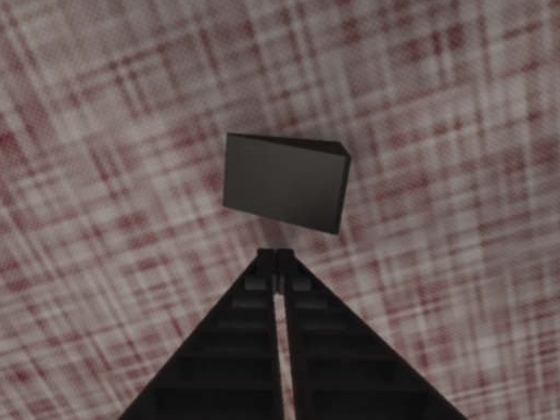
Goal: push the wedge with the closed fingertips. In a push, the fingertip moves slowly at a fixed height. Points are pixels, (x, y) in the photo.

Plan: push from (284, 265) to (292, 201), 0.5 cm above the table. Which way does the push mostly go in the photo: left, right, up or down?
up

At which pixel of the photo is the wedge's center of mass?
(295, 180)

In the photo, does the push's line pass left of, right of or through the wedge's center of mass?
Through it

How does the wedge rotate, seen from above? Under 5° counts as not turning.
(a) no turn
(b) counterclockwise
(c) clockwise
a
